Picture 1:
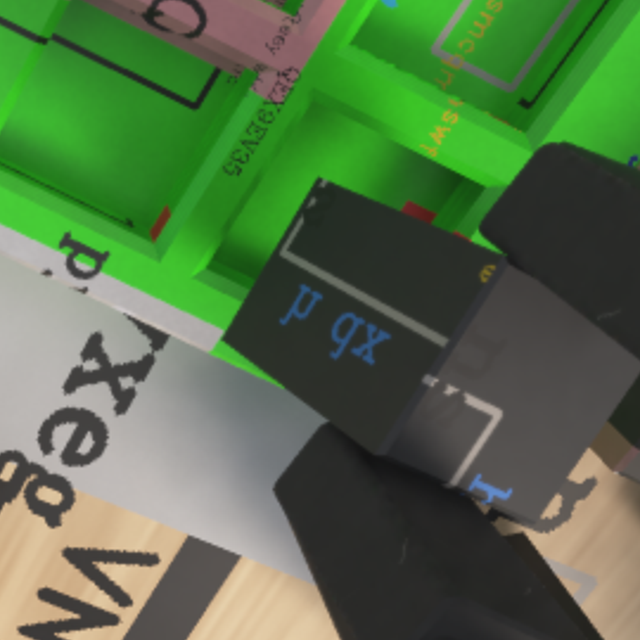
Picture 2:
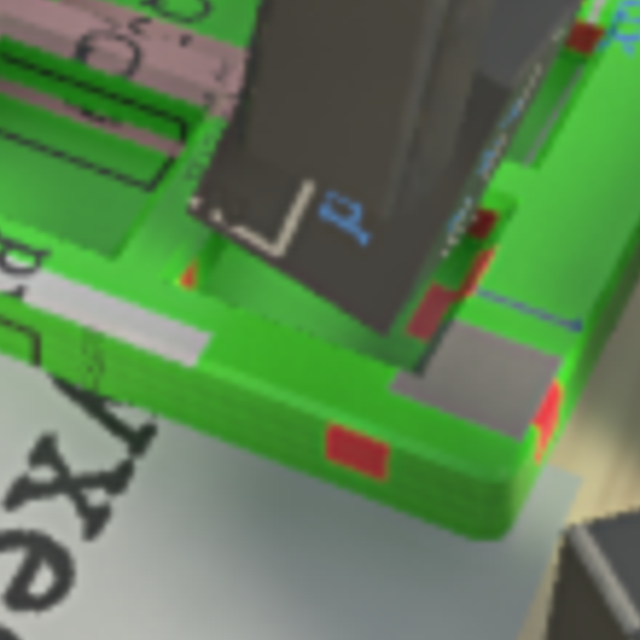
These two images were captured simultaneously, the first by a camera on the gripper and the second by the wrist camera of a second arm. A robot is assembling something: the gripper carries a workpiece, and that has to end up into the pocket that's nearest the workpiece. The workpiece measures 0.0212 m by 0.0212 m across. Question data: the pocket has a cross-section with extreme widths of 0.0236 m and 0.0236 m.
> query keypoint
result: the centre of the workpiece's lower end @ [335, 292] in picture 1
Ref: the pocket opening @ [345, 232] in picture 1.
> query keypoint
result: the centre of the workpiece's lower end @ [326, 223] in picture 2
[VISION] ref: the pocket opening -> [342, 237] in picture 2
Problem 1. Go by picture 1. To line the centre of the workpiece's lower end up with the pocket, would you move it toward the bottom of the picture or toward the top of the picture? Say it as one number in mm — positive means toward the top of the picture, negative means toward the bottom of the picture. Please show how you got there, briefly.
Leading end at [335, 292], pocket at [345, 232]
Gap along the axis ≈ 6.7 mm
Pushed straight in, it lands at [320, 271]
Its miss has a component of 40.0 px toward the bottom of the picture
Scale that way ≈ 7.83 px/mm
Offset = 40.0 / 7.83 = 5.1 mm
Answer: 5.1
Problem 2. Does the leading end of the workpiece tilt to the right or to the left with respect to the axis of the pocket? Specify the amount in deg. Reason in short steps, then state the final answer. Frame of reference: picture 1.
Leading end at [335, 292]
30 mm back along its center line: [515, 395]
If it were straight, that would be at [422, 413]
The difference has a component of 94.6 px to the right
At about 11.06 px/mm, that's 94.6 / 11.06 = 8.6 mm
Its back end leans asin(8.6 / 30) = 17° that way, so its leading end points to the left
Answer: Left, 17 degrees
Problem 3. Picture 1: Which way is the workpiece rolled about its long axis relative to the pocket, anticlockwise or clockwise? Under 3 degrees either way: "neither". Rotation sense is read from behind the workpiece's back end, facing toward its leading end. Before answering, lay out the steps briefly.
Across its leading end, its midline runs from [290, 365] to [381, 216]
Matched to the pocket, that would run from [292, 366] to [379, 215]
So it's rolled about 2° clockwise
Answer: neither
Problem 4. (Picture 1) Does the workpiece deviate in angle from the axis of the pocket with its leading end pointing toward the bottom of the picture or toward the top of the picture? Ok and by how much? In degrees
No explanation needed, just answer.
Down, 3 degrees
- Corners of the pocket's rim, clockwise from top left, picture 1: [316, 103], [491, 190], [372, 352], [206, 272]
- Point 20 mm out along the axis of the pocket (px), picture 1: [399, 296]
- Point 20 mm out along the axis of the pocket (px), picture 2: [359, 80]
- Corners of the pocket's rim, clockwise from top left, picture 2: [278, 122], [502, 202], [412, 361], [178, 272]
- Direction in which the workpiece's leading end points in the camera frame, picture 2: [-0.30, 0.80, 0.51]
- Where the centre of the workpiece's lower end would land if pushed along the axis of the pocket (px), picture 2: [321, 274]
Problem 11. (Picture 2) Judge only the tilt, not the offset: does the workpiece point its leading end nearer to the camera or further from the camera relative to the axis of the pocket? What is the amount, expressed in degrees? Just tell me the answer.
Nearer, 5 degrees
